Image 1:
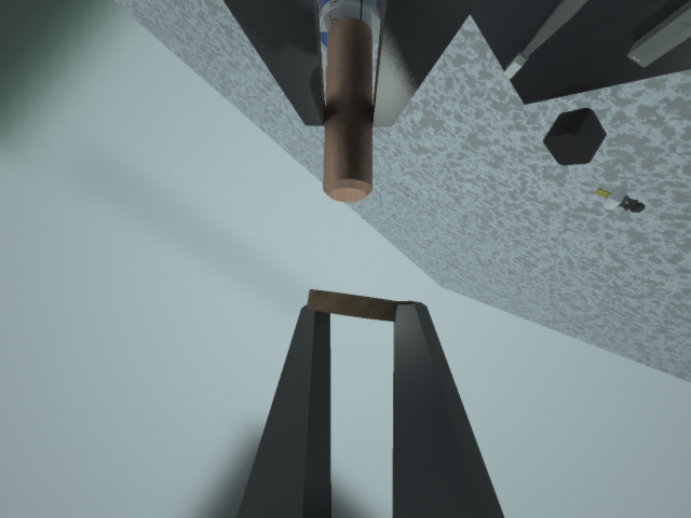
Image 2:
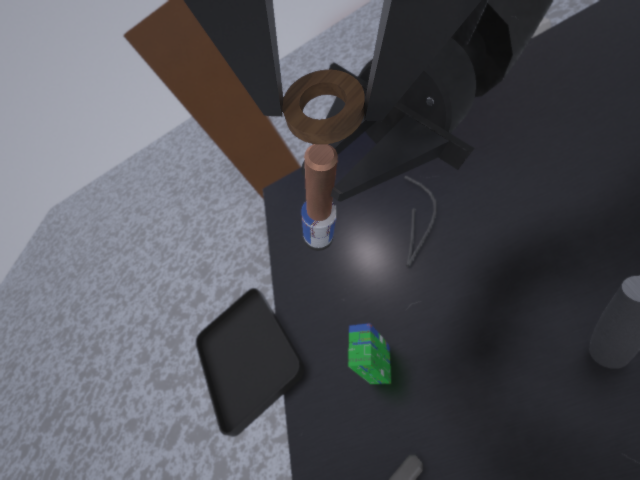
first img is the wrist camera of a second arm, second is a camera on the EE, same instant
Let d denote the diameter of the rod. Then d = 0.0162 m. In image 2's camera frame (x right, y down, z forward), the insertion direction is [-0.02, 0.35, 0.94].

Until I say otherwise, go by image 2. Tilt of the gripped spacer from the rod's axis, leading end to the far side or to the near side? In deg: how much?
near side, 1°

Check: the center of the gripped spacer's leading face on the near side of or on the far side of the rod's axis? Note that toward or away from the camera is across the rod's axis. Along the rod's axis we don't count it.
near side

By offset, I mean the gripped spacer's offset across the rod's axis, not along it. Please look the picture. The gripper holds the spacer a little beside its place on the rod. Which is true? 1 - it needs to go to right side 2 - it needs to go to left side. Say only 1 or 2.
2

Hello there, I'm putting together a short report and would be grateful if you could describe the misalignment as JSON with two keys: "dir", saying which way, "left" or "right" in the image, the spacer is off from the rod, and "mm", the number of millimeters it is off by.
{"dir": "right", "mm": 0.8}

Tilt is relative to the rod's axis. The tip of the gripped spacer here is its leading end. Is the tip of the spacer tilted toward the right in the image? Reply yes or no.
yes

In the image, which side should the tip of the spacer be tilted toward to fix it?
Left
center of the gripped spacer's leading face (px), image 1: (356, 295)
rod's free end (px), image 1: (347, 195)
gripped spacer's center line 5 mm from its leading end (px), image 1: (354, 311)
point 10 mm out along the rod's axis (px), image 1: (347, 225)
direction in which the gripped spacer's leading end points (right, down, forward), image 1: [0.14, -0.98, 0.12]
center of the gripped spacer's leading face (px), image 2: (324, 112)
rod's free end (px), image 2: (321, 154)
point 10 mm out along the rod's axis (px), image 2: (321, 140)
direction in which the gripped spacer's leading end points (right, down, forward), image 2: [0.13, 0.36, 0.92]
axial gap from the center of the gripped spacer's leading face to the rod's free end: 32.1 mm
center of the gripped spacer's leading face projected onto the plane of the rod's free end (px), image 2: (322, 162)
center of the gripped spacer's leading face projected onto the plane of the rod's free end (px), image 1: (357, 199)
